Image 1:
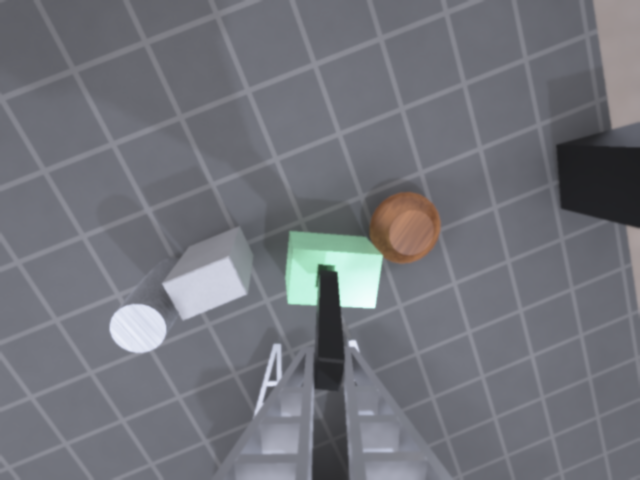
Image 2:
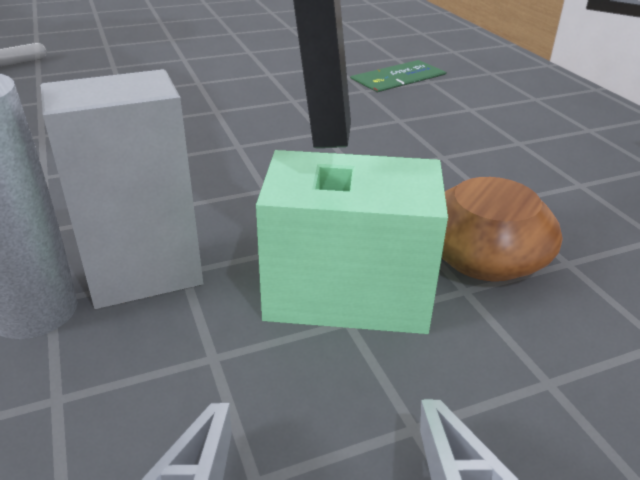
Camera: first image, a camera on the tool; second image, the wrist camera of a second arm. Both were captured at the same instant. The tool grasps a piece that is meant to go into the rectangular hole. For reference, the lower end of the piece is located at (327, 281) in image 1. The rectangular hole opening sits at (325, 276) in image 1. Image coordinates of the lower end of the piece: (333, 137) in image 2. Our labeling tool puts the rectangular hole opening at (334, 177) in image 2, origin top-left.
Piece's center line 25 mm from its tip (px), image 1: (327, 306)

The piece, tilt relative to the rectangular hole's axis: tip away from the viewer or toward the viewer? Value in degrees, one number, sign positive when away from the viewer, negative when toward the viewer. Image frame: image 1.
-1

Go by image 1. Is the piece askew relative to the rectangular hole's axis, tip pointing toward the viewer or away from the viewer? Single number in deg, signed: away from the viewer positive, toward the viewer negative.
-1
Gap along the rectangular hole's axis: 10.5 mm
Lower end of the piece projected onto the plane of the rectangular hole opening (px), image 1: (324, 273)
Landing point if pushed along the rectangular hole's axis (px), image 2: (331, 174)

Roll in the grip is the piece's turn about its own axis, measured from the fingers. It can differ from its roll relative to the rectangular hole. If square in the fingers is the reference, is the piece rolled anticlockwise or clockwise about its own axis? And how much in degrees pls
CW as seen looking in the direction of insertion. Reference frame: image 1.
Clockwise, 8°

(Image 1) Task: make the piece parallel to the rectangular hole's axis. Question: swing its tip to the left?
Yes

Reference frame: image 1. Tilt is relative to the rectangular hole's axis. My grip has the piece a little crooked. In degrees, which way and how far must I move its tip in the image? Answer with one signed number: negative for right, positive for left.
8°
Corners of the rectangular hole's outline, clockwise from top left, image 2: (319, 164), (352, 167), (350, 190), (314, 188)
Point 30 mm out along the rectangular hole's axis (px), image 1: (335, 300)
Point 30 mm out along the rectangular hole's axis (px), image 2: (338, 60)

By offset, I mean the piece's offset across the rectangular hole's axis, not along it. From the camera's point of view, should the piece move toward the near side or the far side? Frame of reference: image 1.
Toward the far side.
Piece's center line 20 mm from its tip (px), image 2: (324, 59)
